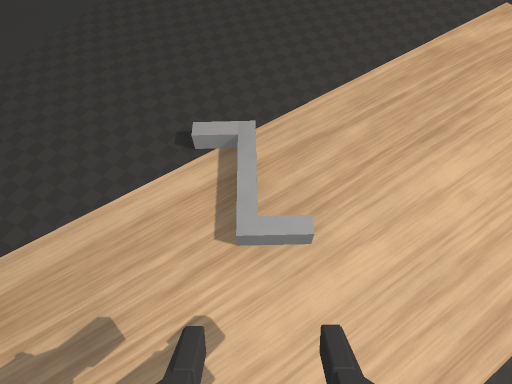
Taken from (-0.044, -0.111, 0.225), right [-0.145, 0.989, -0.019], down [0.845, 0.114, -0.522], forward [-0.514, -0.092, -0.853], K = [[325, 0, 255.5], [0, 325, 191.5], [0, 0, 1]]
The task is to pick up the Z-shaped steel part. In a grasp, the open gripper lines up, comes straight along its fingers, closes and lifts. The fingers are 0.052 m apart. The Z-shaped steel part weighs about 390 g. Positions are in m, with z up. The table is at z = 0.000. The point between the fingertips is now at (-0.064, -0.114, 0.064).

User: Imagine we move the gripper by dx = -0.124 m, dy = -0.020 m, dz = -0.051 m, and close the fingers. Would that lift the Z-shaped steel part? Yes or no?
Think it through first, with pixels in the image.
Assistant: Open fingertips: (225, 176) and (291, 175)
Their height above the table: 0.012 m
Way in: clear.
The fingers overlap it by 0.017 m from their tips.
Width at the pads: 0.014 m
Once gripped, the pads press on it head-on.
Weight: about 390 g
Center of mass: (247, 178)
The pads can hold that.
Answer: Yes

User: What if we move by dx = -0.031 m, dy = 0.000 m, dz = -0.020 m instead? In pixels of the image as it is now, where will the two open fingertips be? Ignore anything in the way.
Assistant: (223, 284) and (316, 283)

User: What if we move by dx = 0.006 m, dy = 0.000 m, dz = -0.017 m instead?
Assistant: (207, 358) and (314, 357)
